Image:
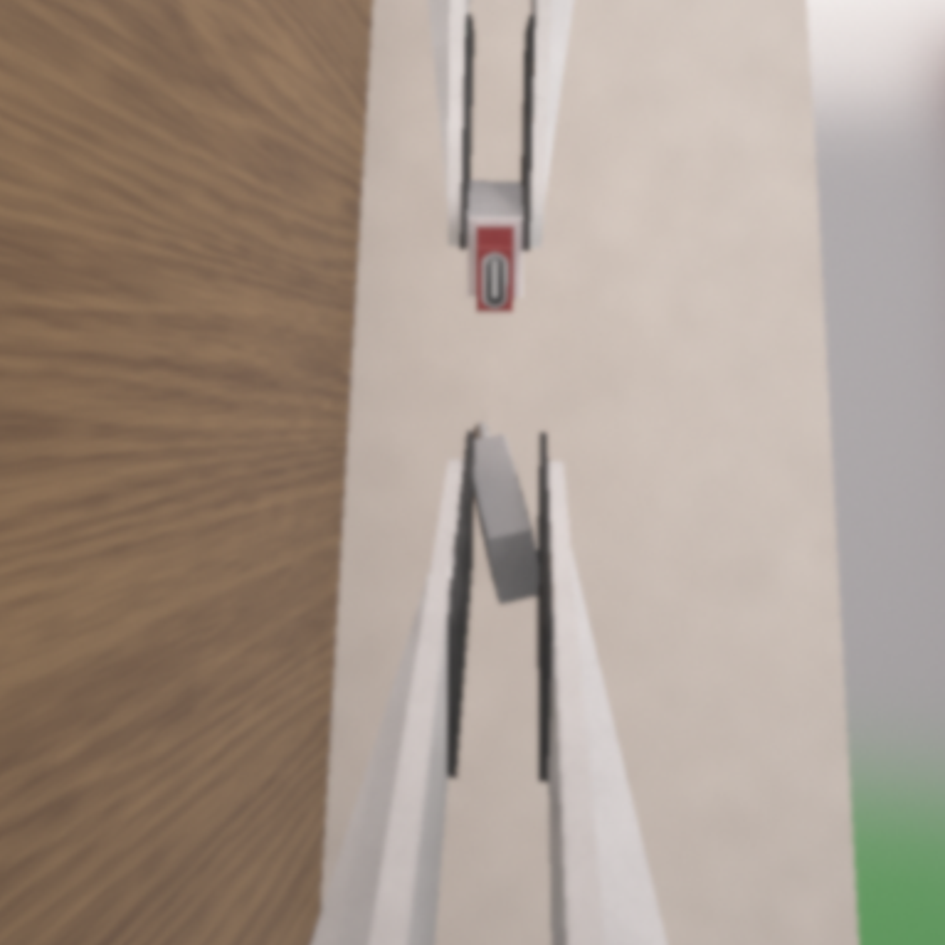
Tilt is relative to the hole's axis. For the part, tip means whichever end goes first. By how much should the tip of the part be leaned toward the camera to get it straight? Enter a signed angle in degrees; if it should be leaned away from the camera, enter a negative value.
6.3°
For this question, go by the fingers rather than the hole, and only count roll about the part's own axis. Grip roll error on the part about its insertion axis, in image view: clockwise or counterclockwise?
counterclockwise
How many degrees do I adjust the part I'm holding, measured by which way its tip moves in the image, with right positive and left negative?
8.4°
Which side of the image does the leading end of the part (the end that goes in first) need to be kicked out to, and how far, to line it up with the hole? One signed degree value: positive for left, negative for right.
-8.4°
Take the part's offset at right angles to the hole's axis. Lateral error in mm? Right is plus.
-2 mm
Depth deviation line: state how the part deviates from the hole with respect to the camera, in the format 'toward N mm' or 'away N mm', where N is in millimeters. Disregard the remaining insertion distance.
away 30 mm
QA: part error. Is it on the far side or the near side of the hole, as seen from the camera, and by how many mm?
Far side, 30 mm
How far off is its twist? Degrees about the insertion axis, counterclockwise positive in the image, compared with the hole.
+8.9
